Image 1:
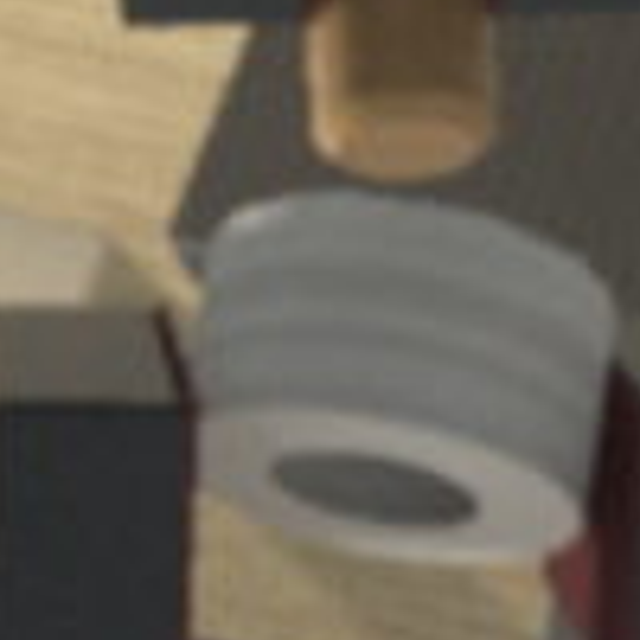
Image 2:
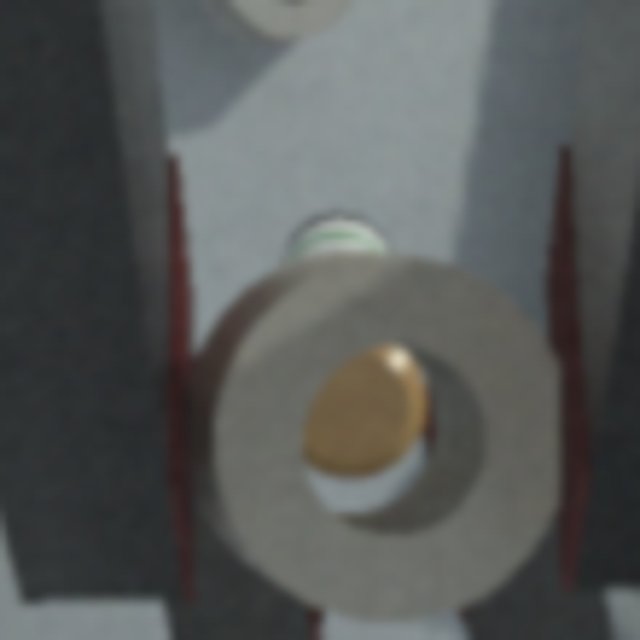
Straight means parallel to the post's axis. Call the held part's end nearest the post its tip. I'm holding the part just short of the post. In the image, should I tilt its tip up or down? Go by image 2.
Up
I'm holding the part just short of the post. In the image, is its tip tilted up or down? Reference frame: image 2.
Down
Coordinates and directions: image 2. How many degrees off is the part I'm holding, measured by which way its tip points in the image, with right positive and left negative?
-12°
